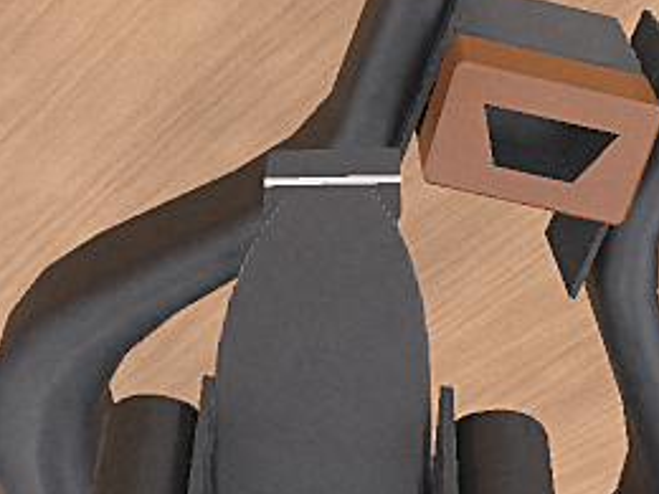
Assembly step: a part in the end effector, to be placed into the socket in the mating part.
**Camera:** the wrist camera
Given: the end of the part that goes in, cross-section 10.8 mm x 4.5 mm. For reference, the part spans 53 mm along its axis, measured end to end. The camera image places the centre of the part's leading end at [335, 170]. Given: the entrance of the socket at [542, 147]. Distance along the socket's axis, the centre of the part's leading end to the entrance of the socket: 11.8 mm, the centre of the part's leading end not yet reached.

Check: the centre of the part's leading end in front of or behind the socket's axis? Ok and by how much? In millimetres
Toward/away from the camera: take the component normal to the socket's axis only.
7.1 mm in front
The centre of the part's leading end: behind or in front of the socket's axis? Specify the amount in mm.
7.1 mm in front
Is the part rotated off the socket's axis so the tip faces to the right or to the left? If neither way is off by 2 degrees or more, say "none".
right
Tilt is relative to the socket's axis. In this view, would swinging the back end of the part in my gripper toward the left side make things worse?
Yes
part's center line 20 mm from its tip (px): [329, 331]
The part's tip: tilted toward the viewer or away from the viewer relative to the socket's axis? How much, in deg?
9 degrees toward
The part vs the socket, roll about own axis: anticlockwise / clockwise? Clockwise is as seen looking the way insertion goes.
anticlockwise
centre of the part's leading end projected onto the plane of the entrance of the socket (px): [332, 112]
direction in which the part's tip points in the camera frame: [0.05, -0.56, 0.83]
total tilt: 10 degrees
